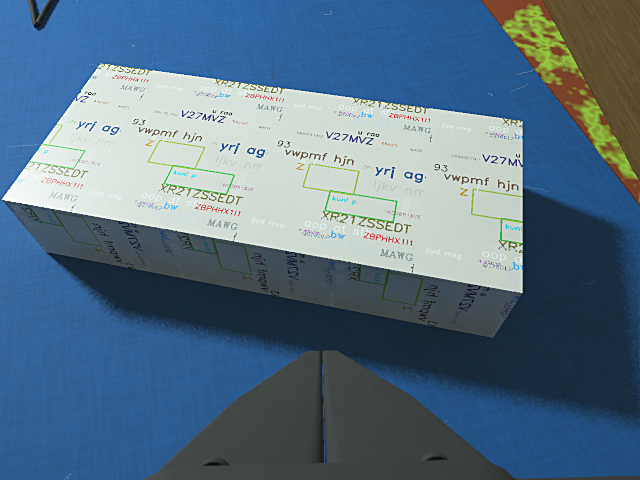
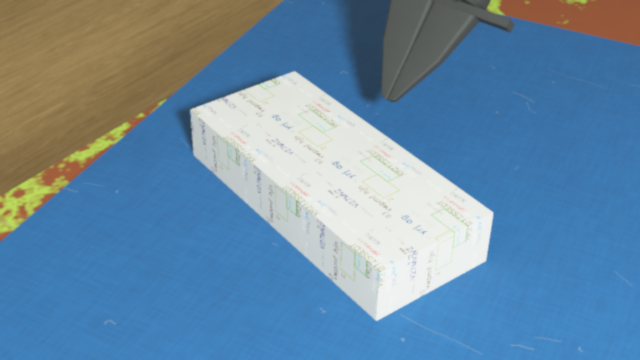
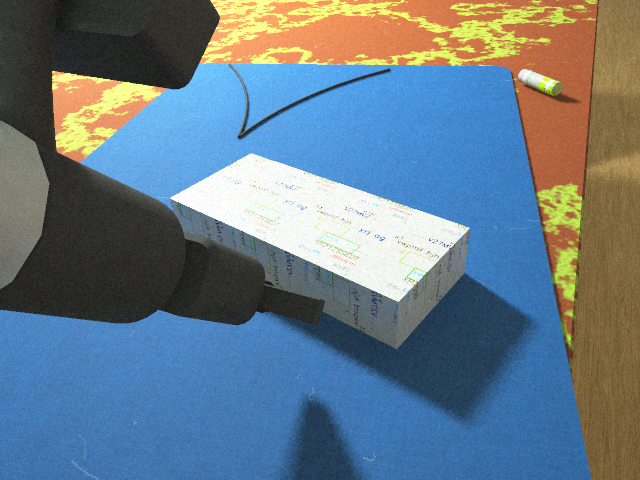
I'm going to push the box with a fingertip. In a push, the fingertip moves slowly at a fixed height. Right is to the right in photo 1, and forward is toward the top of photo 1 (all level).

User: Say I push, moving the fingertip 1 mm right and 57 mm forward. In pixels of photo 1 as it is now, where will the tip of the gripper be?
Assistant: (325, 204)

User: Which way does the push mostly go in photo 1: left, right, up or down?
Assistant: up

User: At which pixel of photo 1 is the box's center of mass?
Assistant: (278, 187)

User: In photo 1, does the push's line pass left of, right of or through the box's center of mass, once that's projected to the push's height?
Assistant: Right of it

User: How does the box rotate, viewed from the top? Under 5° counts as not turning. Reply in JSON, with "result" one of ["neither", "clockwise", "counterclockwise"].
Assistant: {"result": "counterclockwise"}
